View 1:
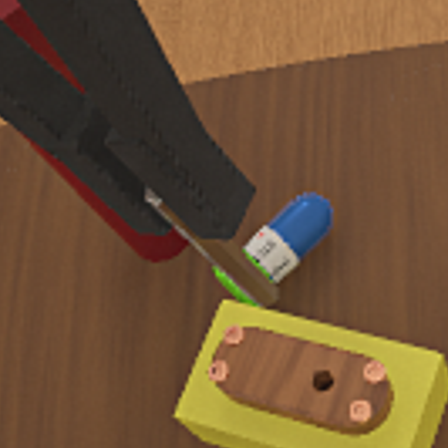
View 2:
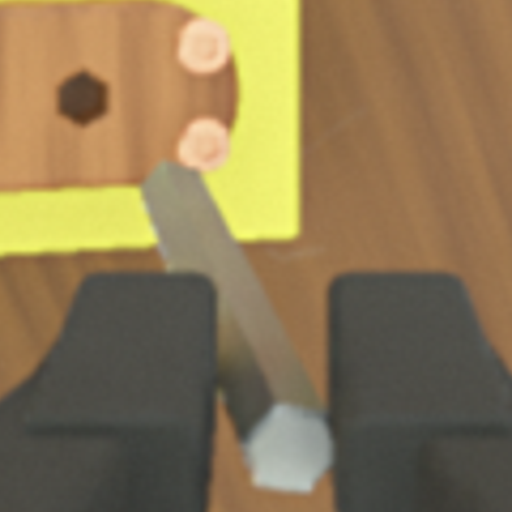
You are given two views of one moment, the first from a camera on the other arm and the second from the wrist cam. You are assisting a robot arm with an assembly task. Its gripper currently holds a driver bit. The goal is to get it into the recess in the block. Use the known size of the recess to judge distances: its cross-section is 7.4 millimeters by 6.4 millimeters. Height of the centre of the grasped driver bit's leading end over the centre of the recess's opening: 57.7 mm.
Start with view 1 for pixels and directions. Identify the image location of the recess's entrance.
(322, 380)
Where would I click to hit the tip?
(266, 295)
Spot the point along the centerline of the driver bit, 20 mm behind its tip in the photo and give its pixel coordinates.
(234, 264)
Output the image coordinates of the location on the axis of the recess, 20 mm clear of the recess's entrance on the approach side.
(305, 355)
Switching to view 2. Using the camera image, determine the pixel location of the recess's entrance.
(84, 100)
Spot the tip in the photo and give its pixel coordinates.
(172, 192)
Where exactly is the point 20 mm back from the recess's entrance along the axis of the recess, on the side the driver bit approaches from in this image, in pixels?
(109, 126)
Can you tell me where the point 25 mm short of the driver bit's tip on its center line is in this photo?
(214, 282)
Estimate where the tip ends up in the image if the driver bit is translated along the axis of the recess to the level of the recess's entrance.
(84, 100)
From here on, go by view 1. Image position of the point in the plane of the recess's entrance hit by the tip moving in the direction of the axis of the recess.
(322, 380)
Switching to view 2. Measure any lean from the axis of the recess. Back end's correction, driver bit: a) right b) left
a
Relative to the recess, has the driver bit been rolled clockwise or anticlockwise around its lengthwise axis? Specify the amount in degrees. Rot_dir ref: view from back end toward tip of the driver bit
17 degrees anticlockwise
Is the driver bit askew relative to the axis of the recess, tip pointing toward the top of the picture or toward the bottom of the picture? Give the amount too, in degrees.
6 degrees up
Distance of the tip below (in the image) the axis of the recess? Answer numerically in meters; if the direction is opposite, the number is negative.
0.000
